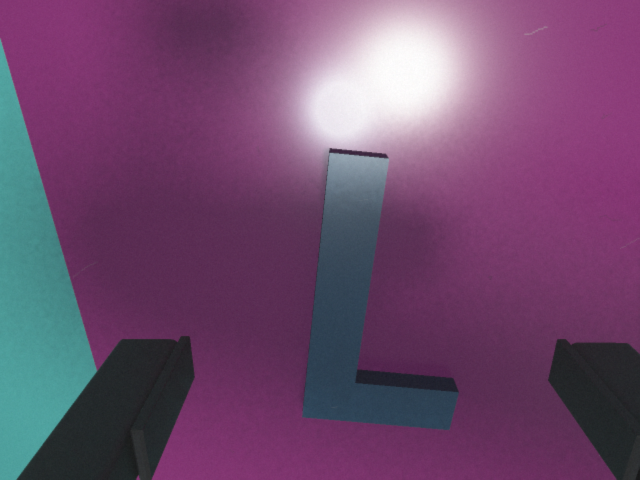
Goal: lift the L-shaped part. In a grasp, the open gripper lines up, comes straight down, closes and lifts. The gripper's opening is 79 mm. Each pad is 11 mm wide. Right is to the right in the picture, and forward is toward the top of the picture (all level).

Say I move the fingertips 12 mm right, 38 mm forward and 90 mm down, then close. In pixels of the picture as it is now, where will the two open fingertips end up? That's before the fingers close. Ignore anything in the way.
(281, 127) and (493, 127)

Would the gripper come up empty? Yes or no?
Yes
